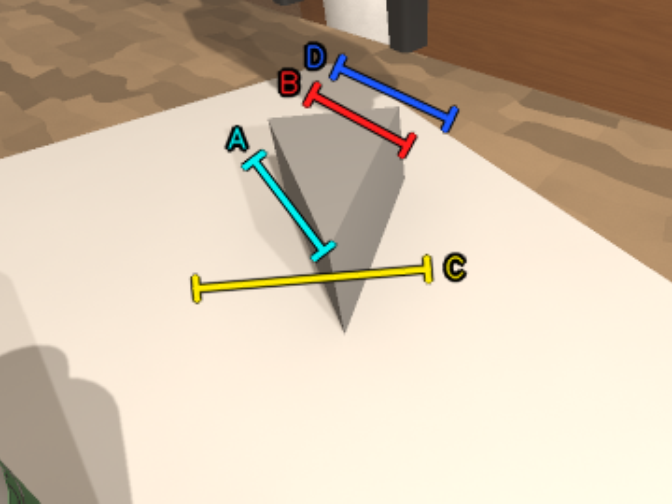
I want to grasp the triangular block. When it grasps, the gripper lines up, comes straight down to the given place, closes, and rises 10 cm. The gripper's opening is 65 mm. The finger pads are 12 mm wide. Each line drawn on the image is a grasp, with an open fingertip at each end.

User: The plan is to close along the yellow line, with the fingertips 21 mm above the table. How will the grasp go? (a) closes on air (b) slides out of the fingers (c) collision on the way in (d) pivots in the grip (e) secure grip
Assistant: e
